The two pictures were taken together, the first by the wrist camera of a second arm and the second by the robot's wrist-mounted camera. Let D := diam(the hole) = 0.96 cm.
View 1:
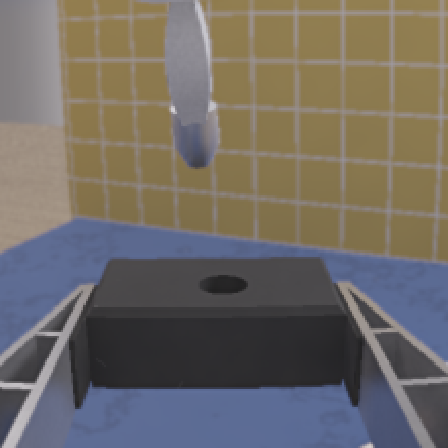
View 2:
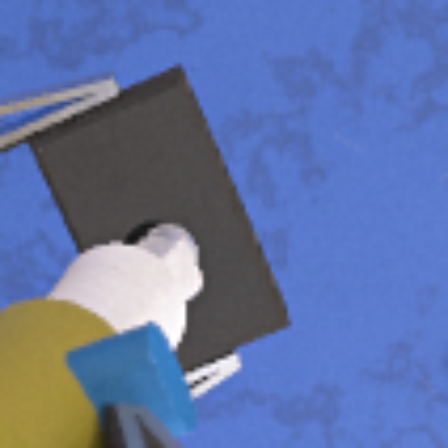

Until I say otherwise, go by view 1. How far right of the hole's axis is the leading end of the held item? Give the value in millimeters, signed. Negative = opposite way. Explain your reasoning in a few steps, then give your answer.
Tip at [199, 163], hole at [223, 284]
Gap along the axis ≈ 22.1 mm
Pushed straight in, it lands at [200, 273]
Its miss has a component of 22.2 px left
Scale that way ≈ 5.19 px/mm
Offset = 22.2 / 5.19 = 4.3 mm
Answer: -4.3

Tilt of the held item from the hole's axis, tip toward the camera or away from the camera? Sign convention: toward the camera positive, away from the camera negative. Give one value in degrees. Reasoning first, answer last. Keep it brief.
If it were straight, the held item would be seen about 77° from end-on
It's seen about 66° from end-on
Its back end leans 77 - 66 = 11° toward the camera, so its tip points away from the camera
Answer: -11

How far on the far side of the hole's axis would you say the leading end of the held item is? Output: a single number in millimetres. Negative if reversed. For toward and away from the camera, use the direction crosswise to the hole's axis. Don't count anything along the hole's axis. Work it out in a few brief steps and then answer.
View 1: tip at [199, 163], hole at [223, 284]
View 2: tip at [174, 245], hole at [152, 249]
Let g be the gap along the axis, d the offset away from view 1's camera, and s the offset to the right in view 1
s ≈ -4.3 mm
In view 1 it looks 22.6 mm out along the axis: 0.92 g + 0.39 d + 0.01 s = 22.6
In view 2 it looks 3.1 mm across the axis (right is positive): 0.88 d + 0.47 s = 3.1
Solving: g = 22.1 mm, d = 5.8 mm
Answer: 5.8

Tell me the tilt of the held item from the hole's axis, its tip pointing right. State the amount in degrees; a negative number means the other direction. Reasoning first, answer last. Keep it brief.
Tip at [199, 163]
20 mm back along its center line: [188, 61]
If it were straight, that would be at [197, 57]
The difference has a component of 8.4 px left
At about 5.54 px/mm, that's 8.4 / 5.54 = 1.5 mm
Its back end leans asin(1.5 / 20) = 4° that way, so its tip points right
Answer: 4

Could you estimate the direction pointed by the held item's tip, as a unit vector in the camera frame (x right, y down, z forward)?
[0.08, 0.91, 0.41]

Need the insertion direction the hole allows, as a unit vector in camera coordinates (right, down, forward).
[0.01, 0.97, 0.22]

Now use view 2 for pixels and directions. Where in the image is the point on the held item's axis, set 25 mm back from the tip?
[134, 292]

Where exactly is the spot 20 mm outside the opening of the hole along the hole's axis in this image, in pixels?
[150, 282]

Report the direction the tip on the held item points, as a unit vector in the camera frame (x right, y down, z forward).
[0.34, -0.19, 0.92]

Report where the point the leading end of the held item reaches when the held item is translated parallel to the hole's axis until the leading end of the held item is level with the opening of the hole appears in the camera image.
[174, 212]
